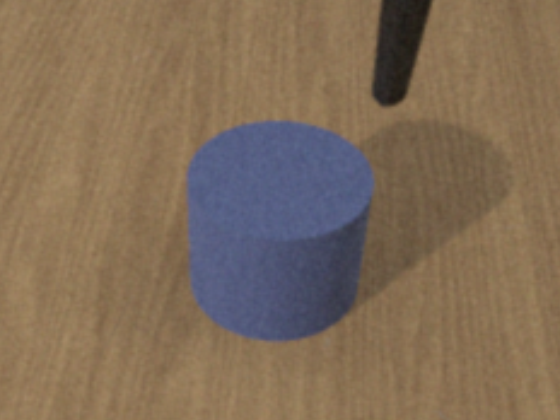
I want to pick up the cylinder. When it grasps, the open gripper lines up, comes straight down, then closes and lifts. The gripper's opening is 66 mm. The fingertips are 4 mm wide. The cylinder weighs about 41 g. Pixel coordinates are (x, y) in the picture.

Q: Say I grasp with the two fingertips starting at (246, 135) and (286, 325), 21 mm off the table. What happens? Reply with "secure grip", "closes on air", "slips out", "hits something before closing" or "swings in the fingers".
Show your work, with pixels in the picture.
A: Way in: clear.
The fingers overlap it by 12 mm from their tips.
Width at the pads: 41 mm
Once gripped, the pads press on it about 5° from head-on.
Weight: about 41 g
Center of mass: (276, 229), 3 mm horizontally from the middle of where it's gripped
The pads can hold that.
Answer: secure grip
